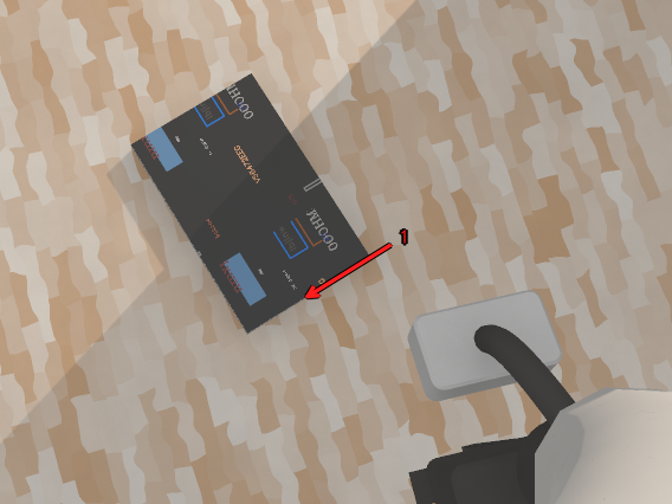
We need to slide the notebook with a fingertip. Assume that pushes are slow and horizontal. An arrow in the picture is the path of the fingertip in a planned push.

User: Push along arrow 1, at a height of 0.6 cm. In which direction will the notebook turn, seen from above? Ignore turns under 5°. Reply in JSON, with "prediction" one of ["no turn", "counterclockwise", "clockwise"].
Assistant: {"prediction": "clockwise"}
